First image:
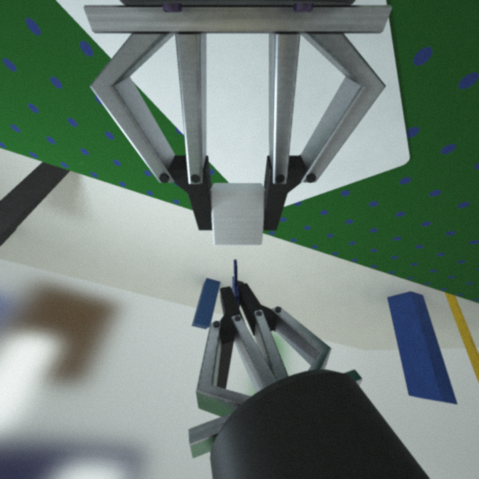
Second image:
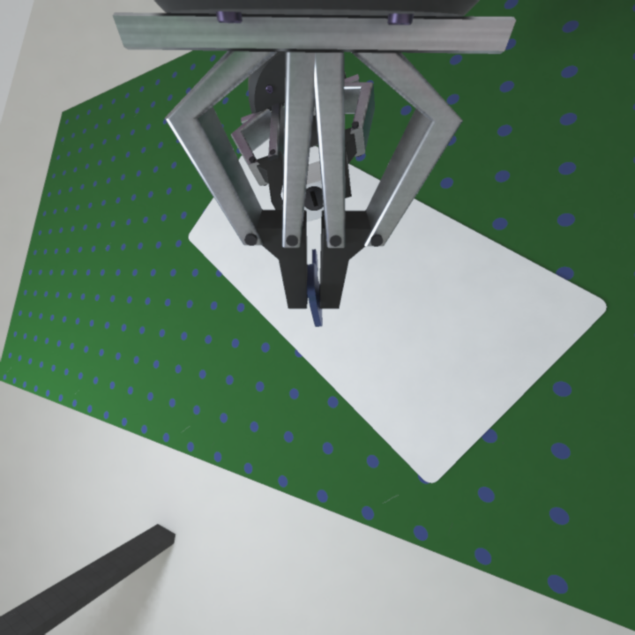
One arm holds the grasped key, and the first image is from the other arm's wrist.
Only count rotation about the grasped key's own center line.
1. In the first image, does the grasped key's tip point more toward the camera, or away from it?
Toward
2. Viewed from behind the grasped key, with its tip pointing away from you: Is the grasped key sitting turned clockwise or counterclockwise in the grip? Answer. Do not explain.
Counterclockwise
